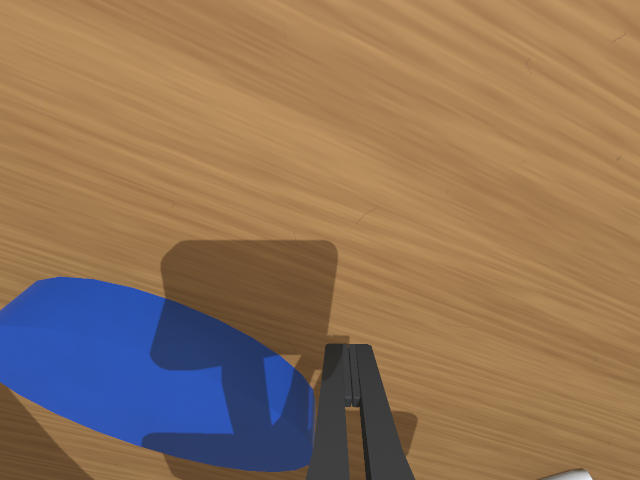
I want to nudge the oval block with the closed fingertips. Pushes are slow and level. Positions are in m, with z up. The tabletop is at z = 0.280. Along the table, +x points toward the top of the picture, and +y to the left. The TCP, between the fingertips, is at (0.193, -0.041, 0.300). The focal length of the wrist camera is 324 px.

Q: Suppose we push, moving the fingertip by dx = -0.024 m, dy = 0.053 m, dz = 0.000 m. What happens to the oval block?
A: It slides along with almost no turn.

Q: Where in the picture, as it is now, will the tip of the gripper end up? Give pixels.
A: (207, 390)

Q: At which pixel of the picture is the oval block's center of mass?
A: (176, 383)

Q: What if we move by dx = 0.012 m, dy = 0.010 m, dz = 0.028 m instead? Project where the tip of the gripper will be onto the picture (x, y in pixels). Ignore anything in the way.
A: (318, 401)
